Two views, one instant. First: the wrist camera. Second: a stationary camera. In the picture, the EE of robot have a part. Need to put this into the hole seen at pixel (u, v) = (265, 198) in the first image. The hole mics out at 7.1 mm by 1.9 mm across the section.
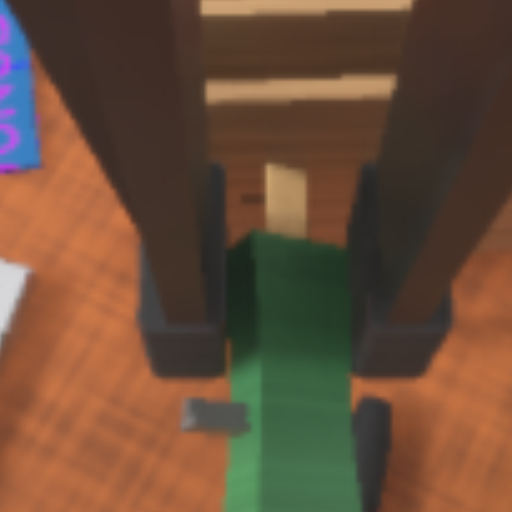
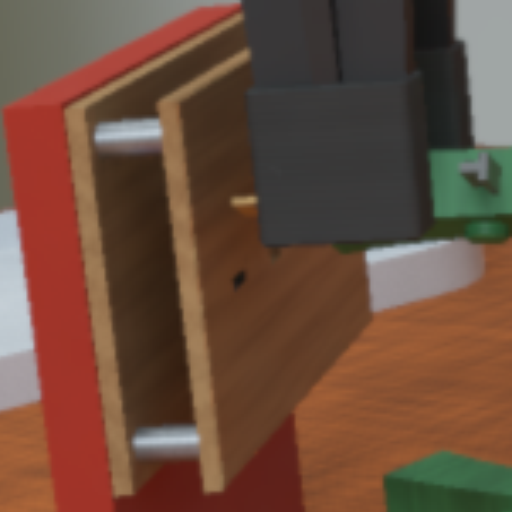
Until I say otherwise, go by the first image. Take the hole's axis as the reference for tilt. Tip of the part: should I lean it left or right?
Left.
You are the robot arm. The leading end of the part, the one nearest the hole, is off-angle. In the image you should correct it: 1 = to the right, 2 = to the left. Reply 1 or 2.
2
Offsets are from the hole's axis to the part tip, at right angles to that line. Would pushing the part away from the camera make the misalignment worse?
No
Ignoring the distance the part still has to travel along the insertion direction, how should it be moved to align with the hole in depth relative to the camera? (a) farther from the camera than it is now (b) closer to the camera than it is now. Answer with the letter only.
a
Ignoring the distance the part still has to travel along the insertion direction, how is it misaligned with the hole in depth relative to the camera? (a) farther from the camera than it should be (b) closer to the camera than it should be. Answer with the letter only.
b
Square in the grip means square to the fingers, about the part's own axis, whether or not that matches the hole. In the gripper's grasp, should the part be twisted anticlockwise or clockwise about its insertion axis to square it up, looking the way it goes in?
Anticlockwise
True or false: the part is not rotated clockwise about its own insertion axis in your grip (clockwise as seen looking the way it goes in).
False
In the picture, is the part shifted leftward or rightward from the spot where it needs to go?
It's shifted rightward.
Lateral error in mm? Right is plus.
3 mm
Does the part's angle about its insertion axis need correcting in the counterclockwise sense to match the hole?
Yes.
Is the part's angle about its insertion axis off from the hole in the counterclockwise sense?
No.
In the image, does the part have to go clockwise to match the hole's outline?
No.
